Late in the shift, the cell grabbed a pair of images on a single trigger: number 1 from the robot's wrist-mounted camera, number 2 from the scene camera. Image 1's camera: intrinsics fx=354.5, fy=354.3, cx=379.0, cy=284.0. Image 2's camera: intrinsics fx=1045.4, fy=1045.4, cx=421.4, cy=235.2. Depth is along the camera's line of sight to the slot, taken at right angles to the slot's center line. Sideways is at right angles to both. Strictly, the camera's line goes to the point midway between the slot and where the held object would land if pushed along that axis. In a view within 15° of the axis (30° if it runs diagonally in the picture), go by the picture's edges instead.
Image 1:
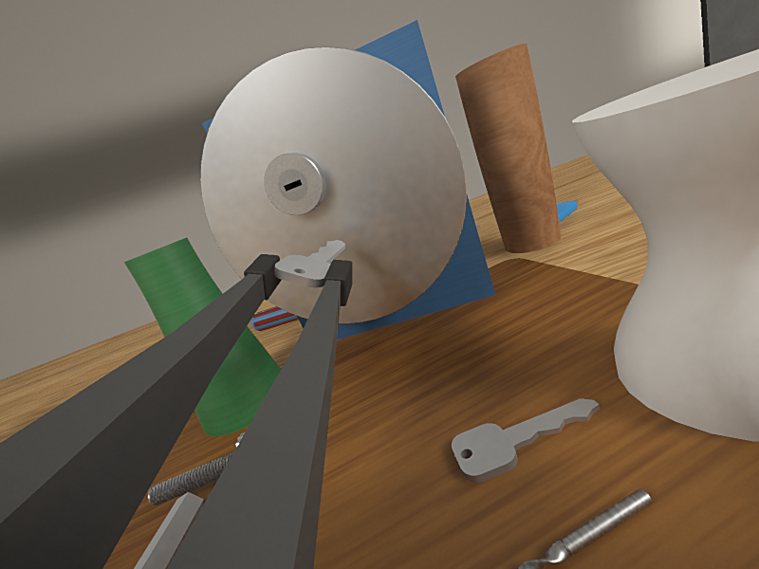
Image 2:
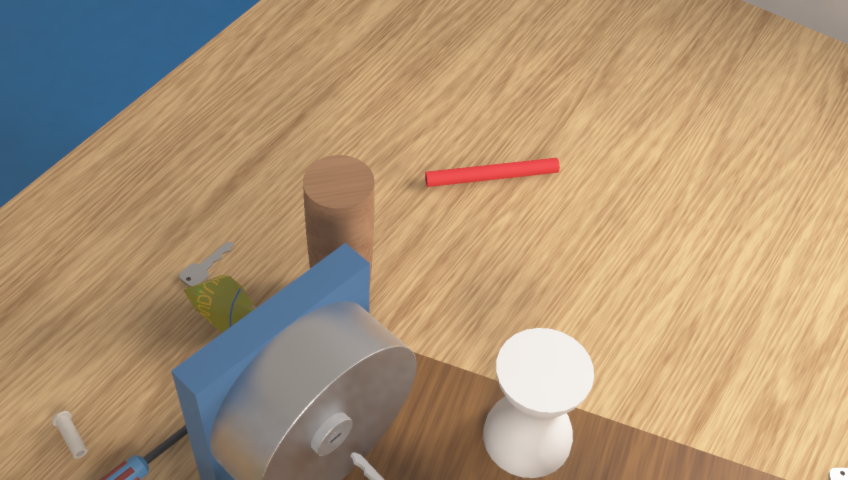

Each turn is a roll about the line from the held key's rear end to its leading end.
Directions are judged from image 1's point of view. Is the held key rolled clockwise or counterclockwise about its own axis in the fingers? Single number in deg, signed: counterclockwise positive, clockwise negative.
-9
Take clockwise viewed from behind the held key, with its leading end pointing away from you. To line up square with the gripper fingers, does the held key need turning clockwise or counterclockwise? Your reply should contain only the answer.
Counterclockwise
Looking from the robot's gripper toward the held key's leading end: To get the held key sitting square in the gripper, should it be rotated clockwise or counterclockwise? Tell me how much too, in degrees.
9 degrees counterclockwise
